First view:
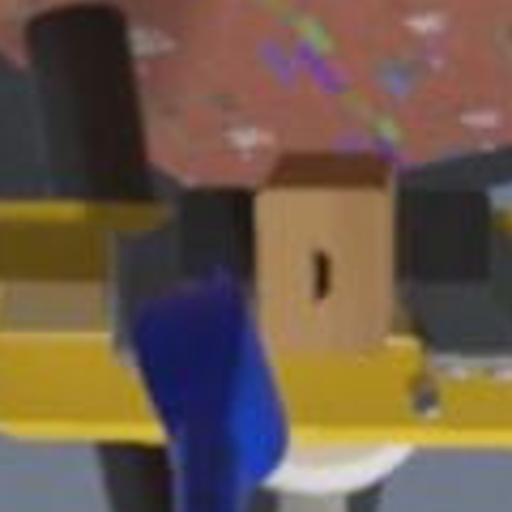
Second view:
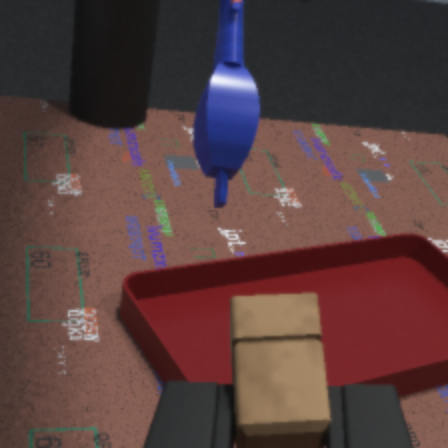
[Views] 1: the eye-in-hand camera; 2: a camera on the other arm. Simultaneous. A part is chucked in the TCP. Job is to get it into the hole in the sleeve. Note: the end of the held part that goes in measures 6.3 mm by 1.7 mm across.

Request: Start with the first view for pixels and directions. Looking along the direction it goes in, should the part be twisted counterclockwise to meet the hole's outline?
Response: No.

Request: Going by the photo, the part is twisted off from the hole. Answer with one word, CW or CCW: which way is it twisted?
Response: CCW

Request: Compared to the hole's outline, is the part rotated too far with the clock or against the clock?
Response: against

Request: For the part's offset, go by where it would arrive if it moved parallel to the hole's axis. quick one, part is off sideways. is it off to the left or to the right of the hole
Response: to the left

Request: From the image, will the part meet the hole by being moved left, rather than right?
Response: No

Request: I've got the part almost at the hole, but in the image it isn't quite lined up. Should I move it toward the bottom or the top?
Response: bottom

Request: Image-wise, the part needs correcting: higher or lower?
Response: Lower

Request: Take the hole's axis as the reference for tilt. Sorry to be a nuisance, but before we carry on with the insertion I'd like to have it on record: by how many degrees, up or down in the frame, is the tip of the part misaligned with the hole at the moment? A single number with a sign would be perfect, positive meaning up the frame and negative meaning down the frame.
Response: +20°

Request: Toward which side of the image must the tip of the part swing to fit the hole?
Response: Right

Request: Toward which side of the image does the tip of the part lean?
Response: Left
